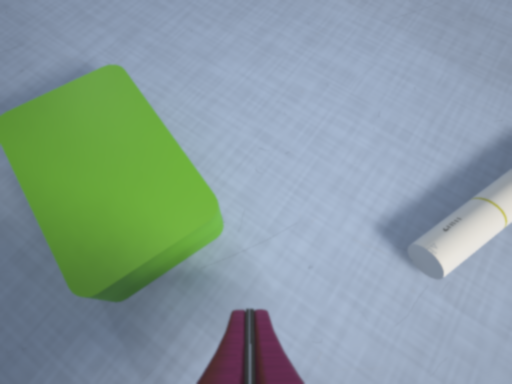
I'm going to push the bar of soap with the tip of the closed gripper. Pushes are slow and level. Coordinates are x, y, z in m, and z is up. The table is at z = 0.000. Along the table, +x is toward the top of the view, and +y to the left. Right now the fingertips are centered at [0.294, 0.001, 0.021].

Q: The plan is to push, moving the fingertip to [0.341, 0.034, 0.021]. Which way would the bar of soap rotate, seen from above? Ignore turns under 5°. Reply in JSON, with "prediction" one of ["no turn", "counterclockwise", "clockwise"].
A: {"prediction": "counterclockwise"}
